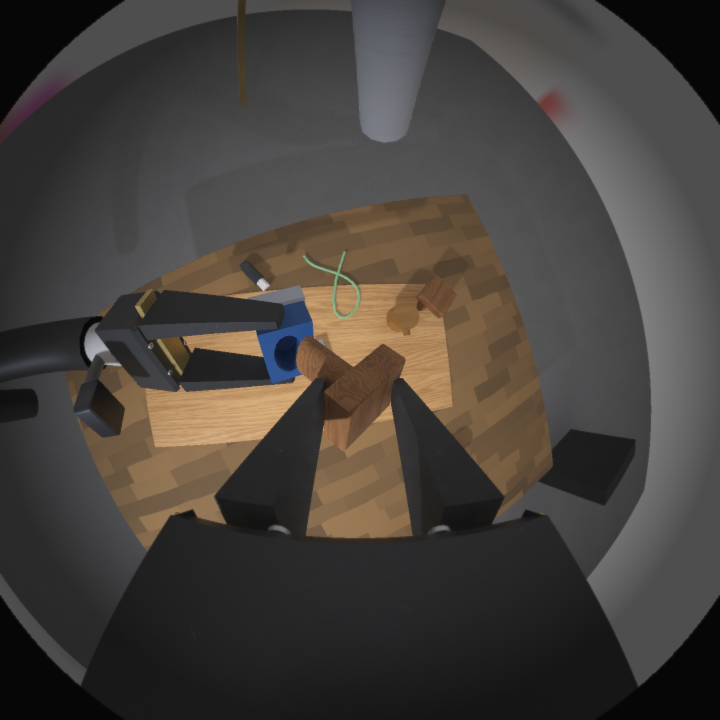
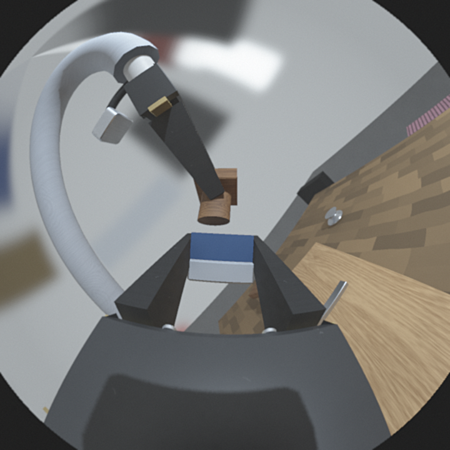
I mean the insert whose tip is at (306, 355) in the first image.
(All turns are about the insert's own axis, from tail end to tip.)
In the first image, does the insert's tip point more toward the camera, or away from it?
Away
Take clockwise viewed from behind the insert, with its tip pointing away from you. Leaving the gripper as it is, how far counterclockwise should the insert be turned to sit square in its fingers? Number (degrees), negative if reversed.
10
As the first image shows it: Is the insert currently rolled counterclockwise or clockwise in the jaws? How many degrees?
Clockwise, 10°
